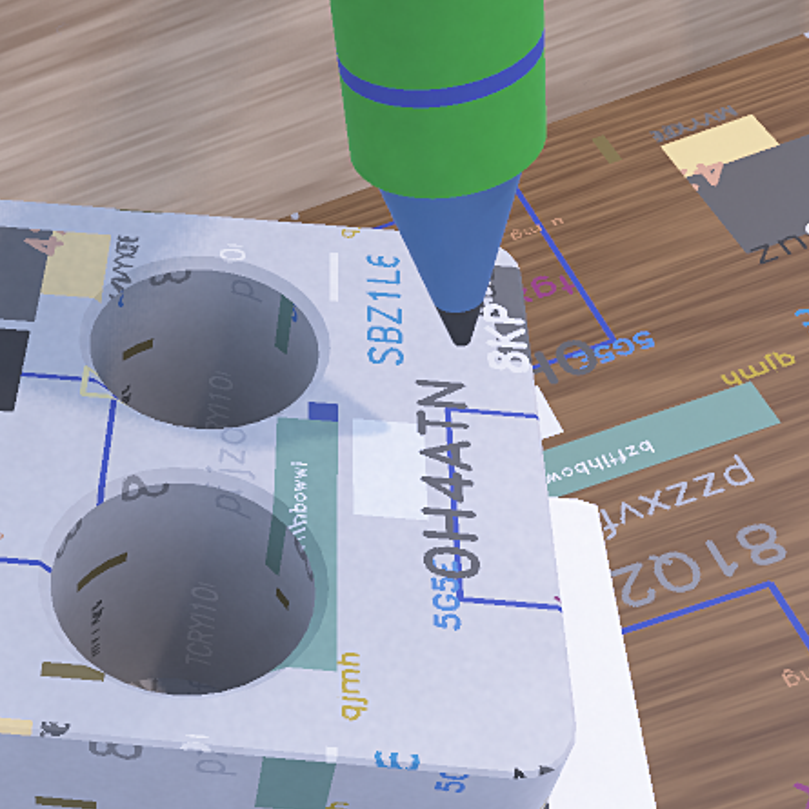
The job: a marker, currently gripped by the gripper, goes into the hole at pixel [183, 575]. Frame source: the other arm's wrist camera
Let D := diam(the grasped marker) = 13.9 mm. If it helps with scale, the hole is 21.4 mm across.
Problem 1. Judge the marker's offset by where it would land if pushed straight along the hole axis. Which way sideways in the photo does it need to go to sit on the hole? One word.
left
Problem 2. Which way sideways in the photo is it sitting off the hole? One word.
right
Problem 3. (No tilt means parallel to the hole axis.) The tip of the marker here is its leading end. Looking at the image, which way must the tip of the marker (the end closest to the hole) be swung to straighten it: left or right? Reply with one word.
left
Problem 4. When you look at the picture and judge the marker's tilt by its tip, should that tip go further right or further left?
The tip should go further left.
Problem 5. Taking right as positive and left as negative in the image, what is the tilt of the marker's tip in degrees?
14°
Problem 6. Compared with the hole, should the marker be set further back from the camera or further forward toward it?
Further forward
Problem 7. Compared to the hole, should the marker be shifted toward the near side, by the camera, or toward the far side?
Toward the near side, 19.0 mm.
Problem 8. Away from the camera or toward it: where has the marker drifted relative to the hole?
Away from it
